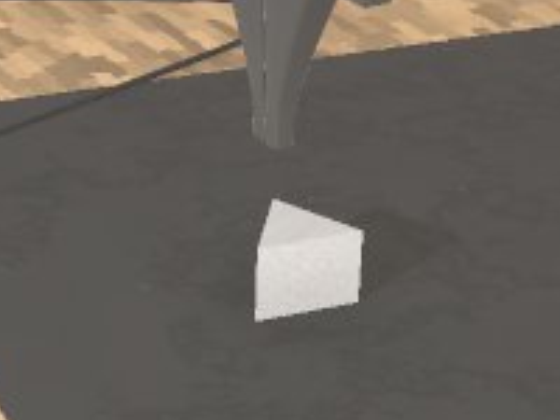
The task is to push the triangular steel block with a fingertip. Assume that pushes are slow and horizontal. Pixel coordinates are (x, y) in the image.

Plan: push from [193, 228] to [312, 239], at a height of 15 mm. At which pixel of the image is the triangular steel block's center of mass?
[296, 261]

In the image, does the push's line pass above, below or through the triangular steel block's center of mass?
Above it

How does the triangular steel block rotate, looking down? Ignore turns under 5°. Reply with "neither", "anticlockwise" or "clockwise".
clockwise
